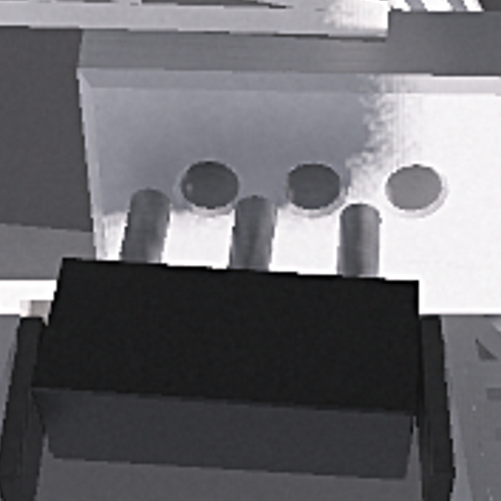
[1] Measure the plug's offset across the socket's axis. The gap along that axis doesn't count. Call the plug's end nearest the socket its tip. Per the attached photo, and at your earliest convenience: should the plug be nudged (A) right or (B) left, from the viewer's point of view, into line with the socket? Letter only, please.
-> A
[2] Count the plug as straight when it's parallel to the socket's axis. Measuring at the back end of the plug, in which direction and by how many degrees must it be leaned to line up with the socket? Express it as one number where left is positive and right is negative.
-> -7°
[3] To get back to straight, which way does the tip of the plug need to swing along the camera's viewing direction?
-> Away from the camera
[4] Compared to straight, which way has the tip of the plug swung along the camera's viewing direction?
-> Toward the camera
